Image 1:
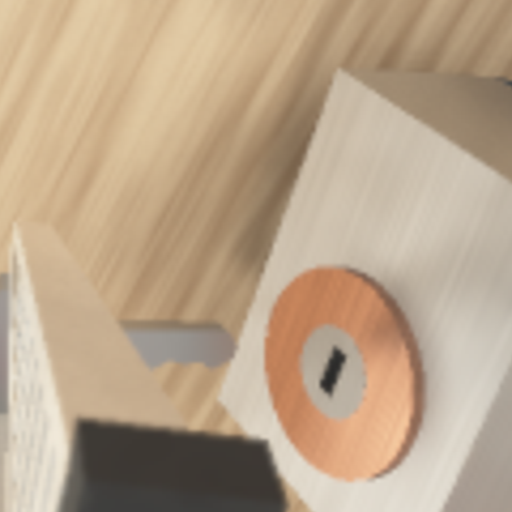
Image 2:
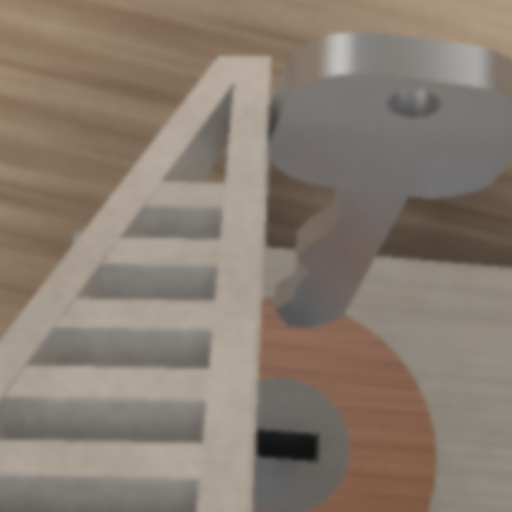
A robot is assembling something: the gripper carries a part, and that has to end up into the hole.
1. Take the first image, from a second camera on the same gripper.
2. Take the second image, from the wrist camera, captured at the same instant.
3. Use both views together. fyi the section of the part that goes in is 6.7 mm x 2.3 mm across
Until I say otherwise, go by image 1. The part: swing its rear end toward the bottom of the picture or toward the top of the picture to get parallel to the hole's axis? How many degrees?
3° down
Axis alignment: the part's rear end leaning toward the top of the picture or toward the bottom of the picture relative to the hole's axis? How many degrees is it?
3° up
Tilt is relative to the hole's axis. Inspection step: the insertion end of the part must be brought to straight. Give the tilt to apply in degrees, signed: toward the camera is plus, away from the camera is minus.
7°
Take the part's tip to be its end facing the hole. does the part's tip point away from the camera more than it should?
yes
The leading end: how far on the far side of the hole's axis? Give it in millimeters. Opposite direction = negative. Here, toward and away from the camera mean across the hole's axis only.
4.6
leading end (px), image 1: [230, 347]
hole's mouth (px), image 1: [332, 371]
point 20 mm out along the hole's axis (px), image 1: [214, 380]
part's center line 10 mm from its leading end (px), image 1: [175, 347]
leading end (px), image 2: [298, 314]
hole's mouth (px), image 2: [280, 445]
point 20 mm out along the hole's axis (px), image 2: [299, 345]
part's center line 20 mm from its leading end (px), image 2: [347, 217]
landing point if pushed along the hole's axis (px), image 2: [286, 380]
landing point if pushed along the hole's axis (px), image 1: [306, 343]
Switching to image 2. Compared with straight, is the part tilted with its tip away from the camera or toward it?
It's tilted with its tip away from the camera.
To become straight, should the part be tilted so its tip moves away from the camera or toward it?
It should be tilted so its tip moves toward the camera.
